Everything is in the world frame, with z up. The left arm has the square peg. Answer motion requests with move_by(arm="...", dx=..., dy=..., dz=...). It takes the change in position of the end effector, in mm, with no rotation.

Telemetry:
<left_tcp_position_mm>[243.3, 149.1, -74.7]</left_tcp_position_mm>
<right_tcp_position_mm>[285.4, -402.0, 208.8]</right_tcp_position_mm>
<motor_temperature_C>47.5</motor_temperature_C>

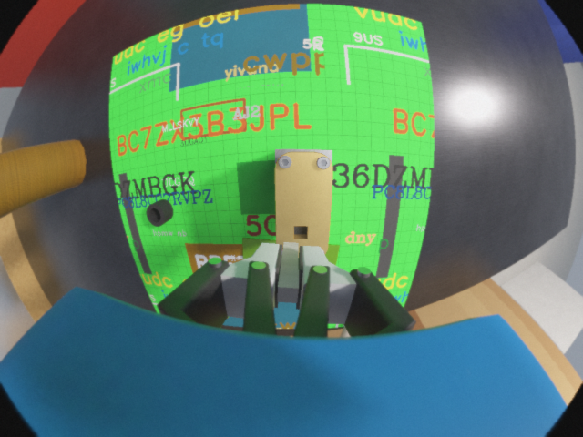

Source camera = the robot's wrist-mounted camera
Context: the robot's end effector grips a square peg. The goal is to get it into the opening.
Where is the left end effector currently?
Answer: [243.3, 149.1, -74.7]
